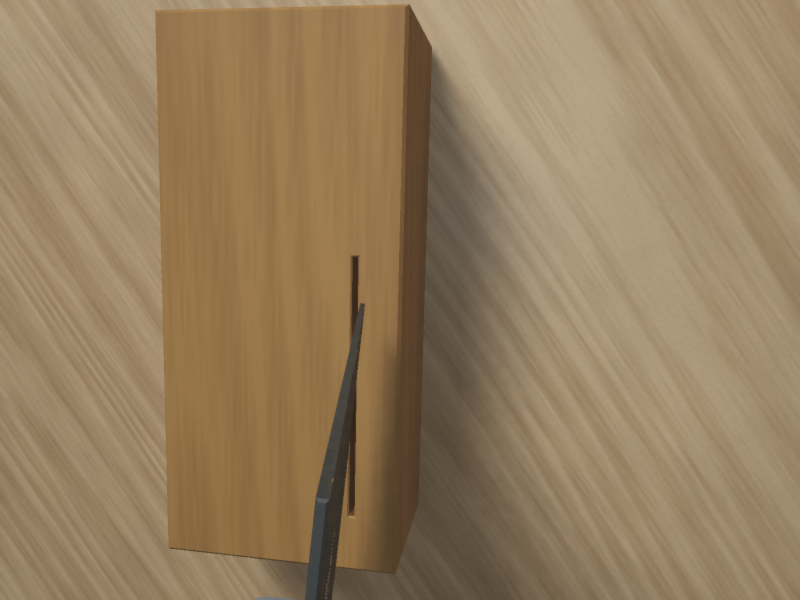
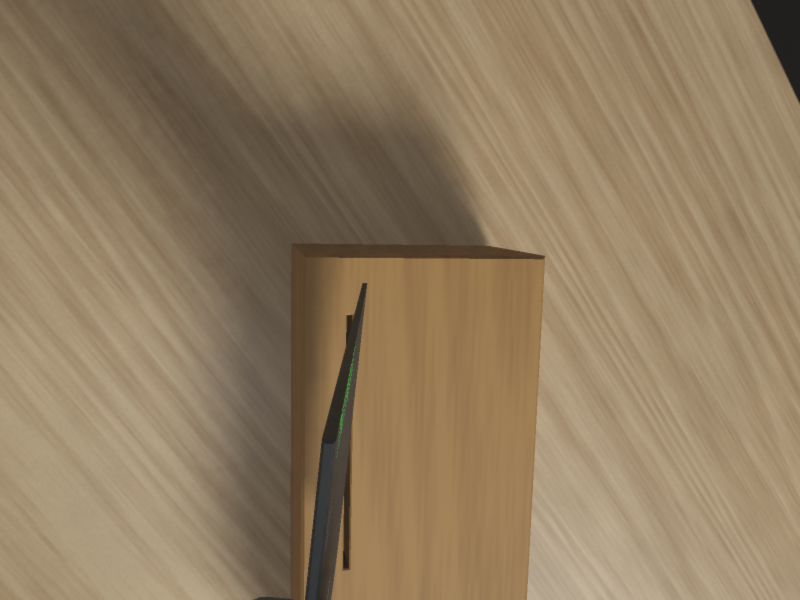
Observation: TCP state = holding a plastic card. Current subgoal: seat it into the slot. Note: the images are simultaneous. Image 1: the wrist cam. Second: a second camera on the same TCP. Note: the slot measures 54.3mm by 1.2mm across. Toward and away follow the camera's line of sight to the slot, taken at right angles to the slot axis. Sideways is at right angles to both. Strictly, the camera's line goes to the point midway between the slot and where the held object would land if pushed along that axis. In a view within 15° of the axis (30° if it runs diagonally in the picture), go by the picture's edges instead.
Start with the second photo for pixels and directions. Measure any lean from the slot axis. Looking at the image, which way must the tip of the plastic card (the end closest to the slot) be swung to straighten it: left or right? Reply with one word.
left
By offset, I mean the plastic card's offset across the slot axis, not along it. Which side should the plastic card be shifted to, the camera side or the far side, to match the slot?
The far side, 7 mm.
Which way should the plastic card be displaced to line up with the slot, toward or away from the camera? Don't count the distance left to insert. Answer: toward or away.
away
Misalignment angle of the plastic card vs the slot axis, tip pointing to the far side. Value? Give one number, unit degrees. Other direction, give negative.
+4
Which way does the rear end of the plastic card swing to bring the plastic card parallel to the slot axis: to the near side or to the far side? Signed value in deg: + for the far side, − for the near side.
+4
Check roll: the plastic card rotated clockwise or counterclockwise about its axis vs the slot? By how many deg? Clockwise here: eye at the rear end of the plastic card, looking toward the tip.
clockwise, 5°
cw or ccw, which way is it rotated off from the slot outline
cw
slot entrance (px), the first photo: [353, 390]
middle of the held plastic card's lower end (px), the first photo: [347, 440]
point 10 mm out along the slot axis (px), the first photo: [340, 404]
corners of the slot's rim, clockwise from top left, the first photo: [352, 262], [358, 262], [354, 512], [348, 511]
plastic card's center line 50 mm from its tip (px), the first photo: [326, 582]
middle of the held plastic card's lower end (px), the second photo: [349, 421]
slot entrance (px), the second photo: [347, 445]
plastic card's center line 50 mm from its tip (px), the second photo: [329, 552]
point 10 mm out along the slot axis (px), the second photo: [355, 463]
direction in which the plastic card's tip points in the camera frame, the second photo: [-0.02, -0.14, 0.99]
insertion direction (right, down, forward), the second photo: [-0.22, -0.14, 0.97]
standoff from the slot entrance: 8 mm
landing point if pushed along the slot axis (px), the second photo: [344, 409]
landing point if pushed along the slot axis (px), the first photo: [356, 427]
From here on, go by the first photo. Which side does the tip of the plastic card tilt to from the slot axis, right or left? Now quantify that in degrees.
left, 11°
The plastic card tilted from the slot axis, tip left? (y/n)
yes
